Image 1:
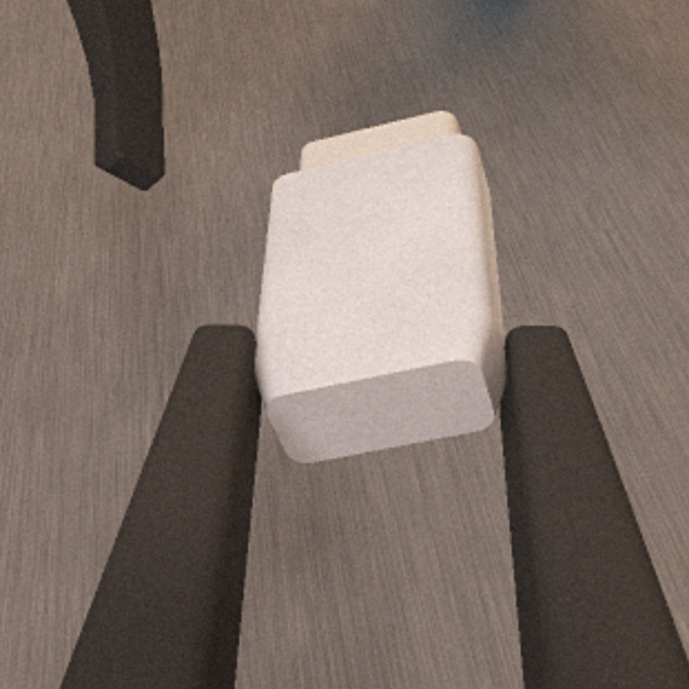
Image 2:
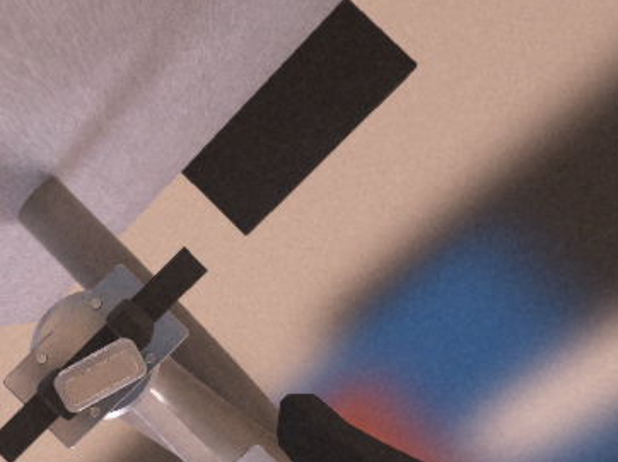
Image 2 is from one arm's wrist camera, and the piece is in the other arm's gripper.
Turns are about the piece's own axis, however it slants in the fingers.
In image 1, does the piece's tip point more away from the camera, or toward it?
Away

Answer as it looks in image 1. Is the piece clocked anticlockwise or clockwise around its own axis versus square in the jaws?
Anticlockwise
